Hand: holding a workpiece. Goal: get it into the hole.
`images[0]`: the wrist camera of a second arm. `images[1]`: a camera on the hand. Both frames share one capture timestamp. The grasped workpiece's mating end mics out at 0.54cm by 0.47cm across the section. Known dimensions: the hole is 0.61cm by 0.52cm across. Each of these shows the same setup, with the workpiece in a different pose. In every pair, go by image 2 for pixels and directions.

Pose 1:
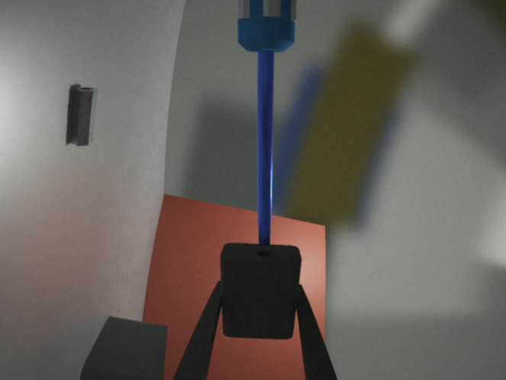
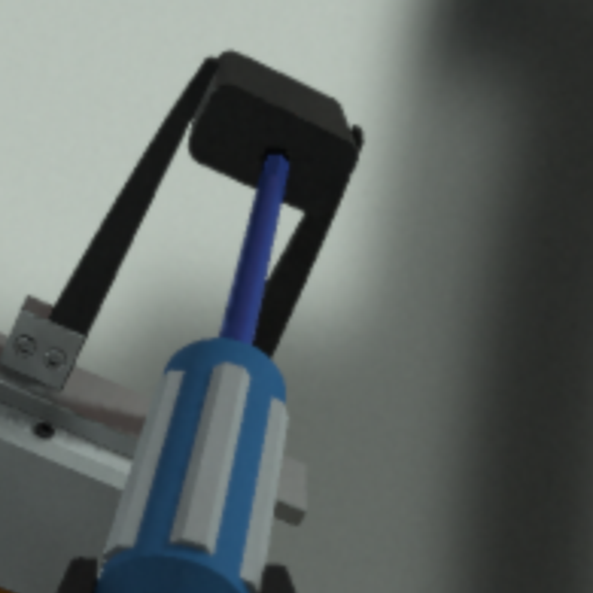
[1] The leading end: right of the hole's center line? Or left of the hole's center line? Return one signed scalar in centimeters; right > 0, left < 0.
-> 0.01
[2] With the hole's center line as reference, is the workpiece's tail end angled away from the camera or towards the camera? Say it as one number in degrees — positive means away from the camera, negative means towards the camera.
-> 9
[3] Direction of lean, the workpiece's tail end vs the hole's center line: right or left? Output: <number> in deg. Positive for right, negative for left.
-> -8
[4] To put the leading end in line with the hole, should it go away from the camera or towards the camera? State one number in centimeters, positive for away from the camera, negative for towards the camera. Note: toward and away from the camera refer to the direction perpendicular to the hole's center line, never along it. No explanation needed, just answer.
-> 0.01
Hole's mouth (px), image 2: (275, 160)
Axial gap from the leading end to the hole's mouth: 0.42 cm

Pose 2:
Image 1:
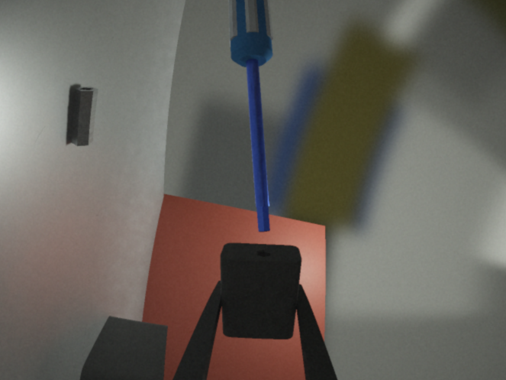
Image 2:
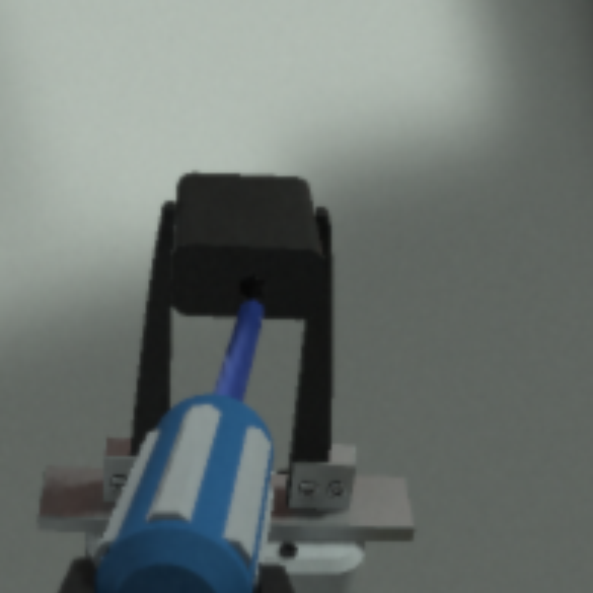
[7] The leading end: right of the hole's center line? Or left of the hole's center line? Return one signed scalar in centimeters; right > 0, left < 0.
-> -0.02
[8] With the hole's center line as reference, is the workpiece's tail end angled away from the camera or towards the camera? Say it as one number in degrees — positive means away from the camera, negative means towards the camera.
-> -14
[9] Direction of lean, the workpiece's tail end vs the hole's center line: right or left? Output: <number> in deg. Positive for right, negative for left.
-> -5
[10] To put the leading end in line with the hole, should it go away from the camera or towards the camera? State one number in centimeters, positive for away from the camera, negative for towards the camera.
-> 0.00
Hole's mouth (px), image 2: (251, 289)
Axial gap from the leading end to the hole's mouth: 0.97 cm

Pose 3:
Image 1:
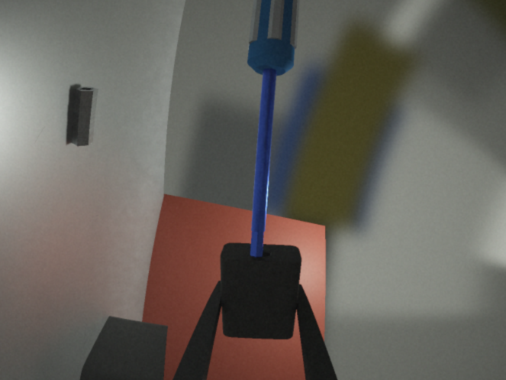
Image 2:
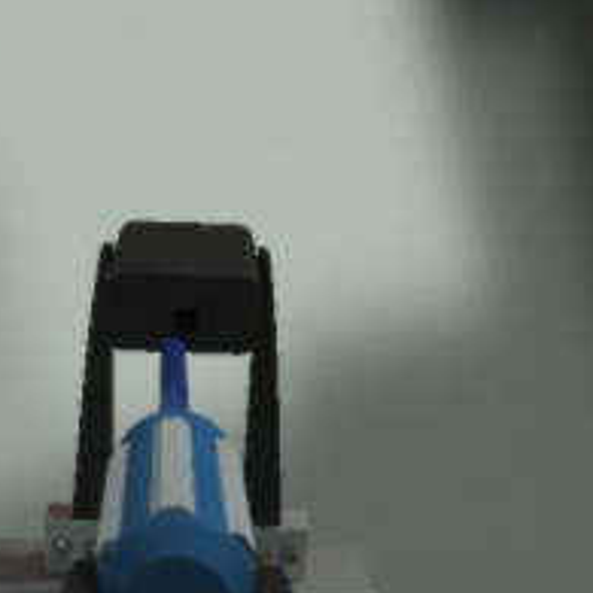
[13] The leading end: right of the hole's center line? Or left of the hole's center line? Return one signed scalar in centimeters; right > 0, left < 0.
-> -0.29
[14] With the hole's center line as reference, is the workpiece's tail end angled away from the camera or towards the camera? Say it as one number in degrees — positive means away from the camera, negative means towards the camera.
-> -9
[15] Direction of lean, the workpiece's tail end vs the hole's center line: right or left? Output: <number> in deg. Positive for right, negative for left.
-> 1
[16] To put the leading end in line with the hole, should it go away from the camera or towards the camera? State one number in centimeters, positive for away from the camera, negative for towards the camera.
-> -0.57
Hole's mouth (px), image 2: (187, 321)
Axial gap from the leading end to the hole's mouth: 0.13 cm
